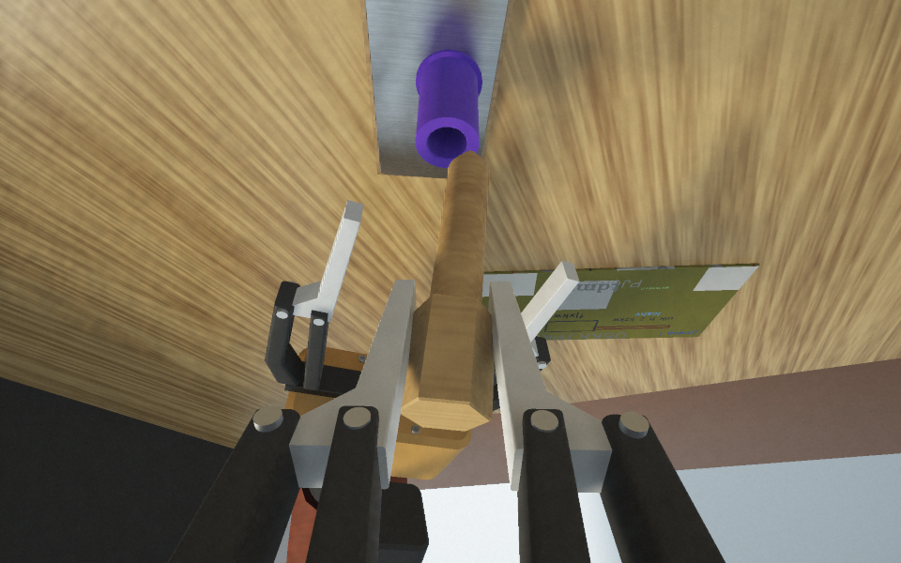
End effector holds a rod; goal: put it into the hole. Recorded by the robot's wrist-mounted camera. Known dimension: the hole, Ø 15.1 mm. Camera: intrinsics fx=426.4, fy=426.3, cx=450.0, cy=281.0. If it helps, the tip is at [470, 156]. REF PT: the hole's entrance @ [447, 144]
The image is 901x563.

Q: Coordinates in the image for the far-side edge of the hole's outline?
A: [447, 159]
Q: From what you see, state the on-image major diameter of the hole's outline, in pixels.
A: 39 px
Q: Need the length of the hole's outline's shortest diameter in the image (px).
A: 31 px
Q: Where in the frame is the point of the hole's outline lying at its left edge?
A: [427, 144]
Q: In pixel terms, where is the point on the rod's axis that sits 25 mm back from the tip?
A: [465, 202]
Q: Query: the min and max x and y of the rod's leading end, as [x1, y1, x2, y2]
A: [463, 150, 476, 161]
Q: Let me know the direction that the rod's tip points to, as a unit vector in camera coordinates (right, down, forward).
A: [0.09, -0.80, 0.59]
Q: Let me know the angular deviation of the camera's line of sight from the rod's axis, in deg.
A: 37°
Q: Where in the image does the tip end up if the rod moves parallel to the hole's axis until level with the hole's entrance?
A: [470, 143]
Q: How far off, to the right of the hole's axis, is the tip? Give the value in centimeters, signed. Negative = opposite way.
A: 0.87
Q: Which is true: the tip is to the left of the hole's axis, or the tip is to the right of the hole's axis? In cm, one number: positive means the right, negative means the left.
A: 0.87
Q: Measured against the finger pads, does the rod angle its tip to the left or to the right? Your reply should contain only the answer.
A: right
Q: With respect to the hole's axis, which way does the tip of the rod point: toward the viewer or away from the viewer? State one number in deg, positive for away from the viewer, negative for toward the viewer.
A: 5
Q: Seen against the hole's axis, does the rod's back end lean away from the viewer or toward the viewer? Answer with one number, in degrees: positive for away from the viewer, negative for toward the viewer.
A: -5
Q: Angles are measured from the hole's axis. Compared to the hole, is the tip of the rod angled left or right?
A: Right.
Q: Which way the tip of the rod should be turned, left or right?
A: It should be turned to the left.
